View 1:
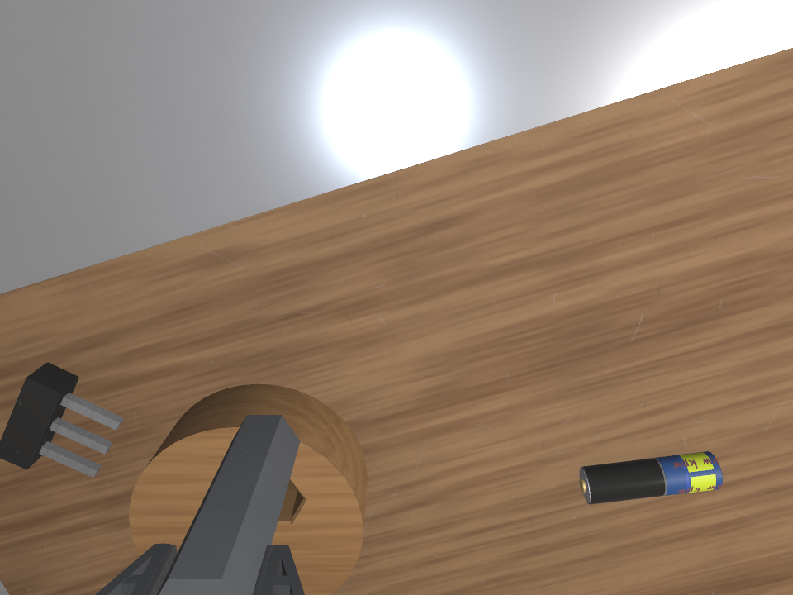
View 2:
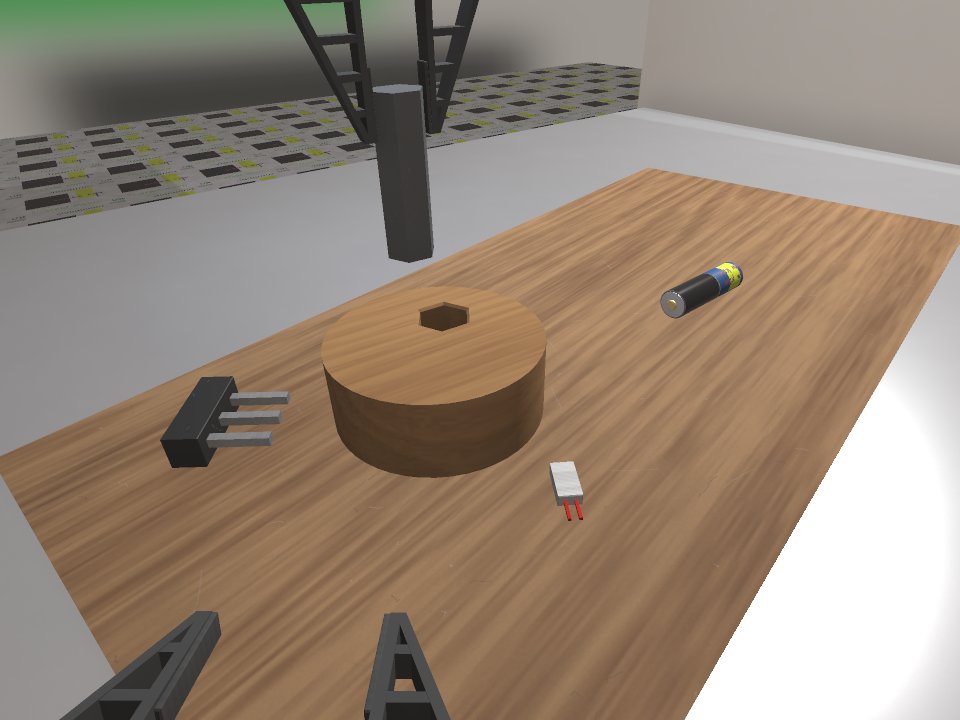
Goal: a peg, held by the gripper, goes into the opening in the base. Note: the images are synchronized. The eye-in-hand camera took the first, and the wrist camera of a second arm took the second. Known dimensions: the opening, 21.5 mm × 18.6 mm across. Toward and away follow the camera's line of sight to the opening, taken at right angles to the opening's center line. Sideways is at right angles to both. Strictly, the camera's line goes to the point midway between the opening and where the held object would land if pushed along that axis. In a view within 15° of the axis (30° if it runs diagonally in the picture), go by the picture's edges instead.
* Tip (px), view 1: (266,440)
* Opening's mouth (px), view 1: (272,500)
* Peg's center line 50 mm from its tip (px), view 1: (218,565)
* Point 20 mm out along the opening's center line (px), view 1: (259,542)
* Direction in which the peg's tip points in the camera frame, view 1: [-0.01, -0.31, 0.95]
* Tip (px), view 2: (411,252)
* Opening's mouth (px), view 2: (442,315)
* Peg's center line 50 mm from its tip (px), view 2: (399,127)
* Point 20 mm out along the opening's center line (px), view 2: (439,268)
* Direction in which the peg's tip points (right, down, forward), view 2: [0.02, 0.83, 0.55]
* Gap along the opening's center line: 14.0 mm
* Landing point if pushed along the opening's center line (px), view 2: (414,283)
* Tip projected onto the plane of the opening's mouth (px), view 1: (275,417)
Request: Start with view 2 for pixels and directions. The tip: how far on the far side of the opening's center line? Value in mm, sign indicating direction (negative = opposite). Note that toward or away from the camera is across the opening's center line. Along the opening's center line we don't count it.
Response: +31.0
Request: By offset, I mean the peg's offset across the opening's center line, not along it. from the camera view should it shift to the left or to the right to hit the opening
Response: to the right
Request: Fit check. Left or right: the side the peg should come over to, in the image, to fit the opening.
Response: Right
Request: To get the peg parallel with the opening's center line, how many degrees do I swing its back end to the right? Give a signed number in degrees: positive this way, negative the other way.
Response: -0.1
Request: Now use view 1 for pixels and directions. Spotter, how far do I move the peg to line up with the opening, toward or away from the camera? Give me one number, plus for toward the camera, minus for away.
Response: -31.7 mm
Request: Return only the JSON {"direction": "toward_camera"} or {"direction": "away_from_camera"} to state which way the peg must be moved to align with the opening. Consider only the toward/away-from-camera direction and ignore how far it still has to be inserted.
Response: {"direction": "away_from_camera"}
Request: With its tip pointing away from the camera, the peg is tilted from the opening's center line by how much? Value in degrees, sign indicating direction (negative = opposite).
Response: +0.1
